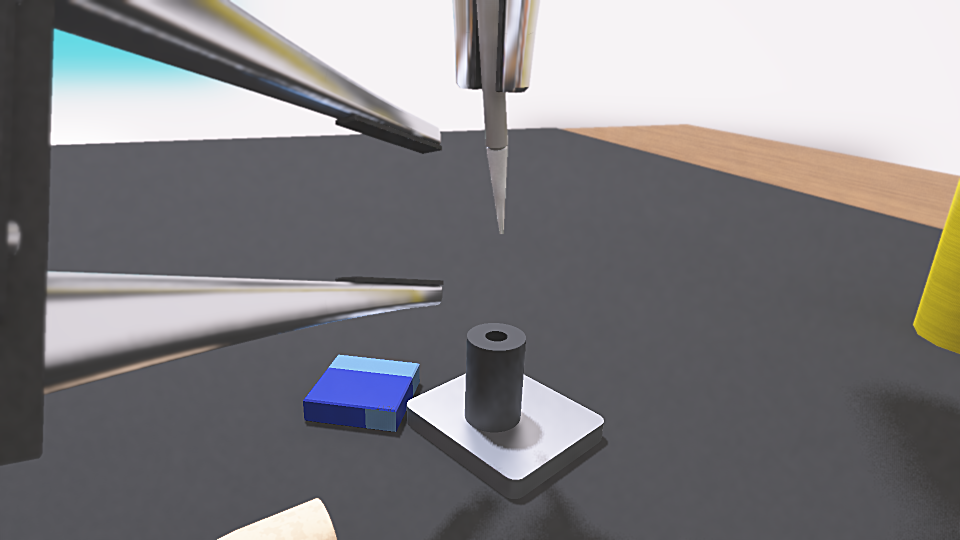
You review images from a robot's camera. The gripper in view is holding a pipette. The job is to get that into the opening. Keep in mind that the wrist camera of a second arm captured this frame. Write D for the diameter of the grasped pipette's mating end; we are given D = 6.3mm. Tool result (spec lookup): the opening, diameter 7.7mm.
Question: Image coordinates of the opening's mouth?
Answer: (496, 336)
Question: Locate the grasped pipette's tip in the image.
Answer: (501, 233)
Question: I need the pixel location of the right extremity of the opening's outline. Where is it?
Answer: (507, 336)
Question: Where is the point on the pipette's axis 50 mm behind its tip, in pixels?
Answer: (492, 70)
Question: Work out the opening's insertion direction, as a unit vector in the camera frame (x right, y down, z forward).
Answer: [-0.03, 0.93, 0.36]
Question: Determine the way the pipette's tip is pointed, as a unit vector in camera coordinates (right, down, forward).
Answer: [0.07, 0.86, 0.50]
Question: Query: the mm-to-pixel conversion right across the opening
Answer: 2.9
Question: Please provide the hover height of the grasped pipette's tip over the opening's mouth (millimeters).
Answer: 37 mm
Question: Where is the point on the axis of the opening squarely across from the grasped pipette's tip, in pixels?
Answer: (501, 232)
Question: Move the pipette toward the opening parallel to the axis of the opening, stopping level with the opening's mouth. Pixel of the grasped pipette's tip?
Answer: (496, 337)
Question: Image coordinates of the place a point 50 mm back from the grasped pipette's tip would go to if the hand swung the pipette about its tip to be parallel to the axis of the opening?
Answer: (509, 66)
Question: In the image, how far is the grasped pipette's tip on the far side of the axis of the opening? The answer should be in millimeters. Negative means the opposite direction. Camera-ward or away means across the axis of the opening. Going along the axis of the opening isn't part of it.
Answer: -1
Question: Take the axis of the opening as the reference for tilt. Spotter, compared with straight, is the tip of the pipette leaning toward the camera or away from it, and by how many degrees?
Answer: Away from the camera, 9°
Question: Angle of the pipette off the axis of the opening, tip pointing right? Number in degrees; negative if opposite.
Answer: 5
